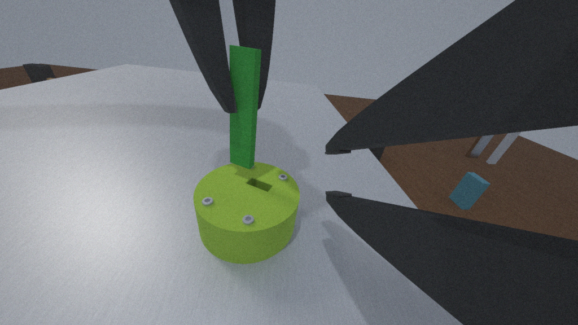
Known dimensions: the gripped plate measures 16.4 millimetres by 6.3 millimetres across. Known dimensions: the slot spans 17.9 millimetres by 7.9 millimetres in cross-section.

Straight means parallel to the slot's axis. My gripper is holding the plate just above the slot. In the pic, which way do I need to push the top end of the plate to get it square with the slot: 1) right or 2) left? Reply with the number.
2

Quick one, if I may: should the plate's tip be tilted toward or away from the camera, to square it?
Away

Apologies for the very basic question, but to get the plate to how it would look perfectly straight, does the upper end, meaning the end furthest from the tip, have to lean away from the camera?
No

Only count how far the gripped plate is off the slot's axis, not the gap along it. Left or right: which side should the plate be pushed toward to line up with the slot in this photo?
right

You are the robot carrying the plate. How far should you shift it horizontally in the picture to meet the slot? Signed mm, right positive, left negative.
+13 mm

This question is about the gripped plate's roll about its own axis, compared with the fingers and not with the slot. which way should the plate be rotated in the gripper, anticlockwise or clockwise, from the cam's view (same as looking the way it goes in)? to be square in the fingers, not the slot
clockwise

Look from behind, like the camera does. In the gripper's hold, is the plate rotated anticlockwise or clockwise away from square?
It's rotated anticlockwise by 30 degrees.

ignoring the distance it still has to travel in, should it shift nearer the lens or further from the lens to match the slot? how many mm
nearer the lens, 9 mm

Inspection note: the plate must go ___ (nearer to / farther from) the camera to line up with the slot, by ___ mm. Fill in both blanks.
Nearer to, 9 mm
